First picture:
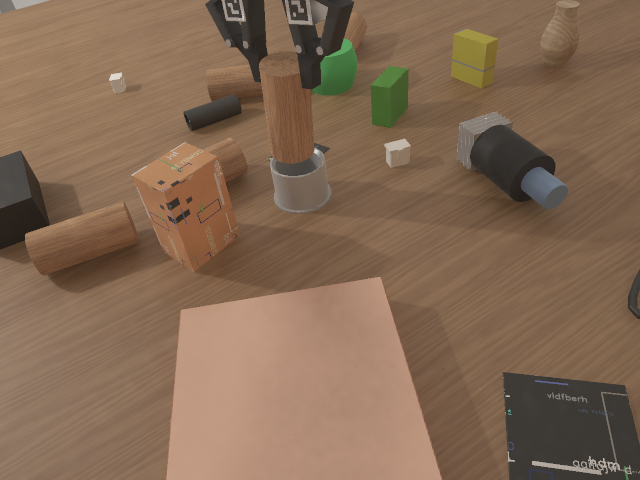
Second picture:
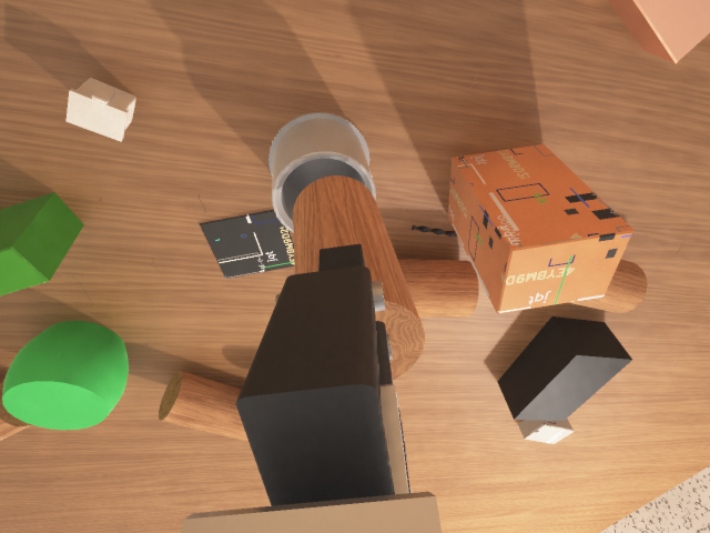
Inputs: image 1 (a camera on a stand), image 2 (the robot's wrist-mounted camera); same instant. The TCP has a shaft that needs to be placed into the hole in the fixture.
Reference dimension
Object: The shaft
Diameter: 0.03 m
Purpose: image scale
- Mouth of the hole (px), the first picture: [297, 160]
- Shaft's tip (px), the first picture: [292, 149]
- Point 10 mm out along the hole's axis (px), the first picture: [295, 148]
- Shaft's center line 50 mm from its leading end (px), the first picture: [286, 84]
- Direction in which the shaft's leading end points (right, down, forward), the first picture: [0.04, 0.68, 0.73]
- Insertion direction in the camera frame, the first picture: [0.10, 0.73, 0.67]
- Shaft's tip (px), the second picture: [335, 215]
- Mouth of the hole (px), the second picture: [324, 200]
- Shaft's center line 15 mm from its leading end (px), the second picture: [339, 237]
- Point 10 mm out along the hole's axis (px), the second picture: [326, 215]
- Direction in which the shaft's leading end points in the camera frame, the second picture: [-0.13, -0.59, 0.80]
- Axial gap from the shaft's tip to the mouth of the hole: 10.9 mm
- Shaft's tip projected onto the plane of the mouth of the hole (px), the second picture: [332, 198]
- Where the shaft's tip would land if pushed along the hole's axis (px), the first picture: [294, 163]
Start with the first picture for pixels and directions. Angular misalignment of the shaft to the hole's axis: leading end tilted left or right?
Left
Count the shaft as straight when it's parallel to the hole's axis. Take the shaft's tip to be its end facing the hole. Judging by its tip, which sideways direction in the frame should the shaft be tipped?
Right
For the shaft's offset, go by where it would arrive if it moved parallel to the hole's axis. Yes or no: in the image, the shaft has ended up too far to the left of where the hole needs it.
Yes
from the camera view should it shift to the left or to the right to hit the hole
to the right
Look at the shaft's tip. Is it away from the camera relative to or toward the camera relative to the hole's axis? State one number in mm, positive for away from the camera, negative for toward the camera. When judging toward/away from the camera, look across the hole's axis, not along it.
-2.3
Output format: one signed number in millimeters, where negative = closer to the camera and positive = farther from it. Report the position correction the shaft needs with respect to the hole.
2.3
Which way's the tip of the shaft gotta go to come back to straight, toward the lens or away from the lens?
Toward
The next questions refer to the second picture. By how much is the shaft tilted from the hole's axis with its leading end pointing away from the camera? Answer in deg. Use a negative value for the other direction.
5
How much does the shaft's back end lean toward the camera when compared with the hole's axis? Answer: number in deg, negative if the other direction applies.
5
